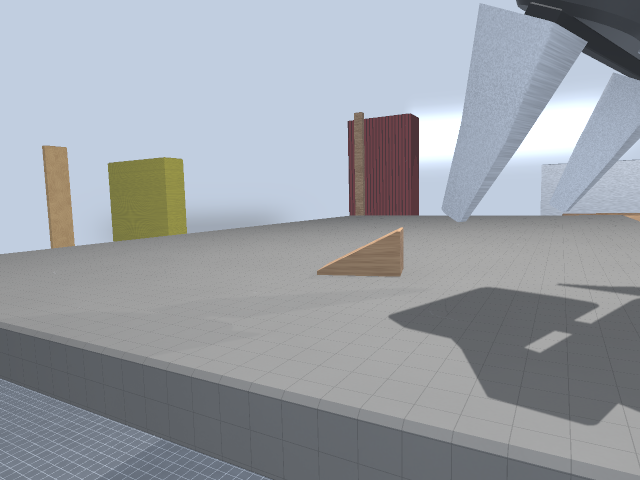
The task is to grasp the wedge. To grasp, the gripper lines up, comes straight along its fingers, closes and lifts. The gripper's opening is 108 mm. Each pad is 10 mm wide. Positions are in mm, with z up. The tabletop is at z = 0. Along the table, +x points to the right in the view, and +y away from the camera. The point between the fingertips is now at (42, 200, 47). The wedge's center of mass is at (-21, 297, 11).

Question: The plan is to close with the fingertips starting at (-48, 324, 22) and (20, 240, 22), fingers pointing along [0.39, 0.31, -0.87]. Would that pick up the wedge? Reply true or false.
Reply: false
